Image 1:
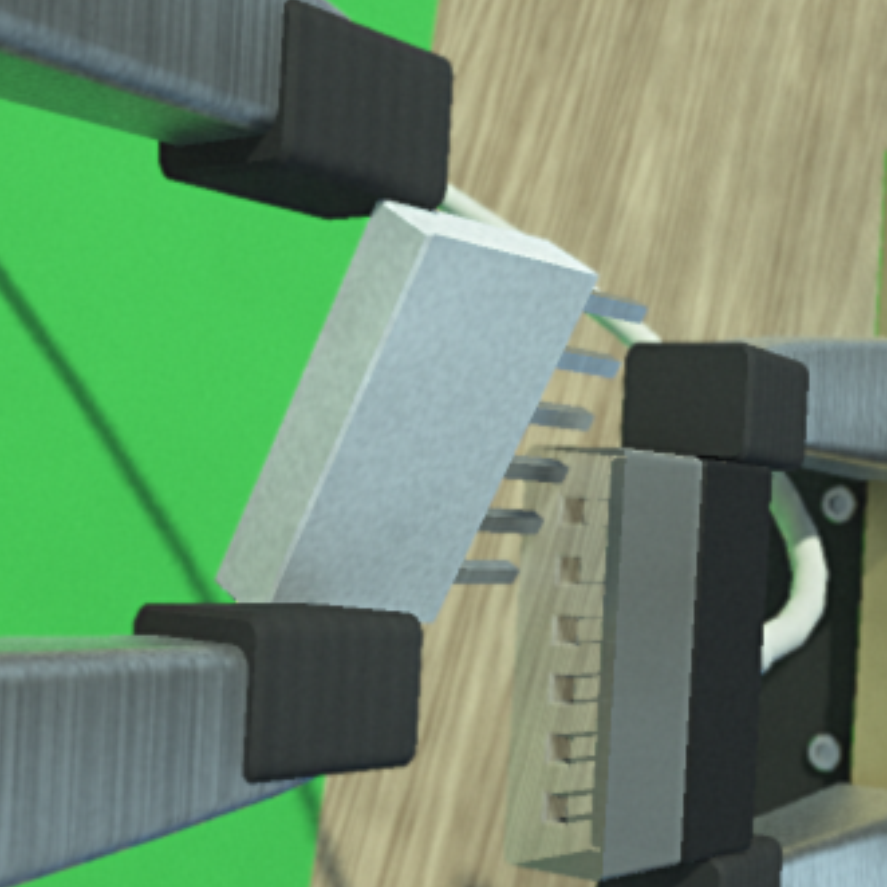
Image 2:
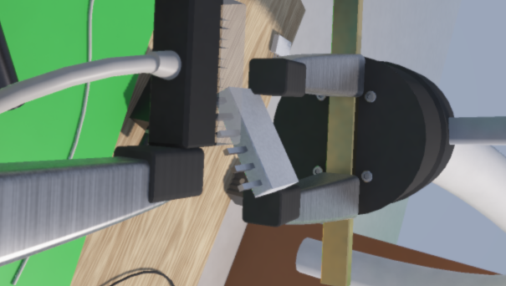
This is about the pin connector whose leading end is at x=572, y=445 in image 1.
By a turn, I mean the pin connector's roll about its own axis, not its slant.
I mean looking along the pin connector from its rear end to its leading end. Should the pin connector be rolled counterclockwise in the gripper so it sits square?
Yes

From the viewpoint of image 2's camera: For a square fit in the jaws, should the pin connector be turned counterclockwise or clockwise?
Clockwise
